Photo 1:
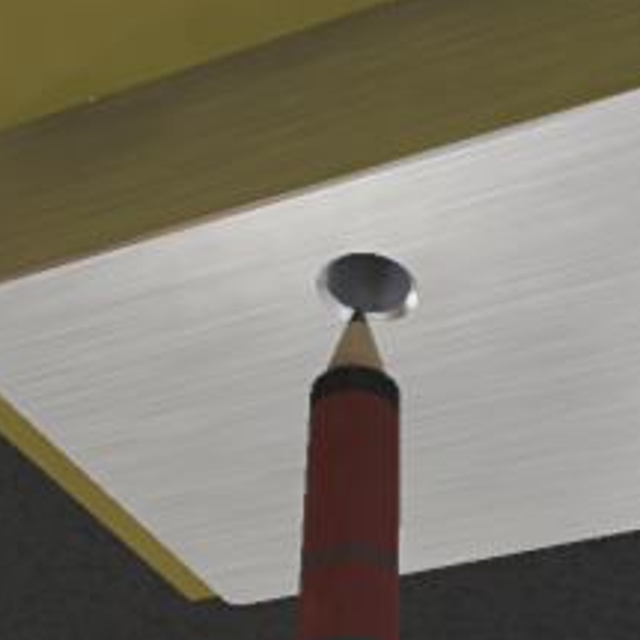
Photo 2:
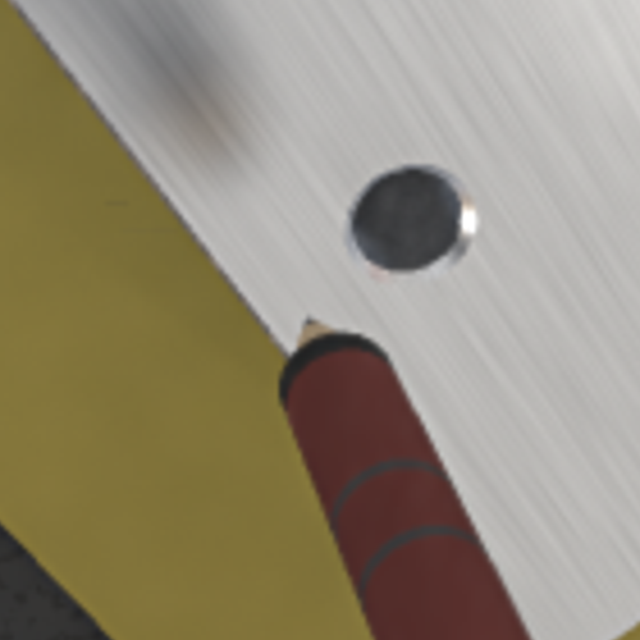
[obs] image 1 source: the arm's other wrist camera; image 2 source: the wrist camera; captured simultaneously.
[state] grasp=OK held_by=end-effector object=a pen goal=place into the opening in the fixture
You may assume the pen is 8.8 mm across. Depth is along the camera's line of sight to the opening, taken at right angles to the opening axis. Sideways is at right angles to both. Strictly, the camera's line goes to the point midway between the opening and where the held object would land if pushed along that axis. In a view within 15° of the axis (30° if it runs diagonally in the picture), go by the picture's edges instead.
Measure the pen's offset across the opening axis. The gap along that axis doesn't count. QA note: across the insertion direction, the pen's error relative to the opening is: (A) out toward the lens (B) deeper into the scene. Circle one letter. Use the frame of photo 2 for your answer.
A
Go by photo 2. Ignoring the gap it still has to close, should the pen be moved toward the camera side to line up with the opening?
No
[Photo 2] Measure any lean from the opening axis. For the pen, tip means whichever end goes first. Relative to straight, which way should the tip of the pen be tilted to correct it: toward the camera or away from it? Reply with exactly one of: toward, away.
toward
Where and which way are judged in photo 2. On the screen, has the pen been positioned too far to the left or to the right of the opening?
It has been positioned too far to the left.
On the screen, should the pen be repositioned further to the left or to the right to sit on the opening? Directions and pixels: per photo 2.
It should be repositioned further to the right.
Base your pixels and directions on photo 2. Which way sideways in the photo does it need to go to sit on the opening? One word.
right
